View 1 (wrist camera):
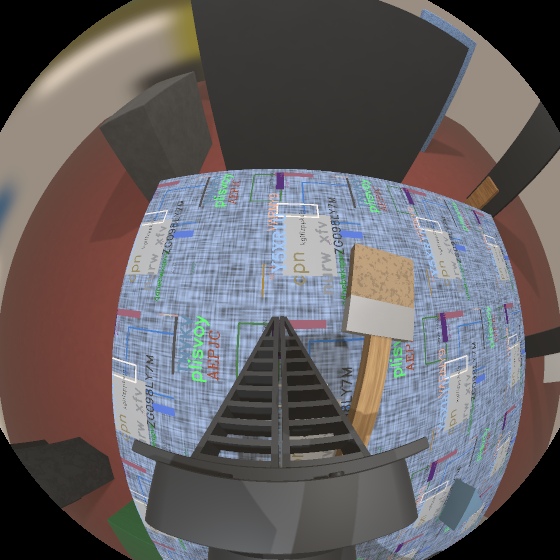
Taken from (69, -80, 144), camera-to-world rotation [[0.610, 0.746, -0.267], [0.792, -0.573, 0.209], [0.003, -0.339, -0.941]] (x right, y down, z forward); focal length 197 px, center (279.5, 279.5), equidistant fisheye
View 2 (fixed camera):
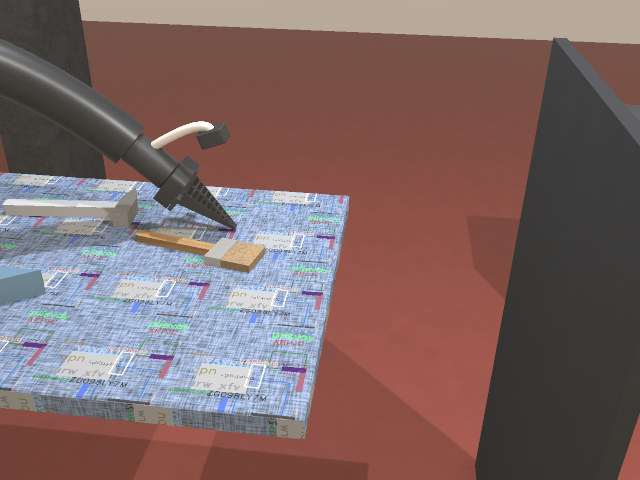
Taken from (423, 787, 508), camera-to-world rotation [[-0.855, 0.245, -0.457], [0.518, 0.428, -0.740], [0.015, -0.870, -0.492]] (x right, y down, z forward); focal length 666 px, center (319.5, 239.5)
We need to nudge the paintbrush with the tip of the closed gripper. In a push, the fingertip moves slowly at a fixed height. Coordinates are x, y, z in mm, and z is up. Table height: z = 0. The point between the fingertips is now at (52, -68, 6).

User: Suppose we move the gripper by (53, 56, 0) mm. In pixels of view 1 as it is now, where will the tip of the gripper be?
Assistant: (379, 325)

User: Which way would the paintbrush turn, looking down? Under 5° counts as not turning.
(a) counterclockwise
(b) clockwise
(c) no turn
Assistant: b
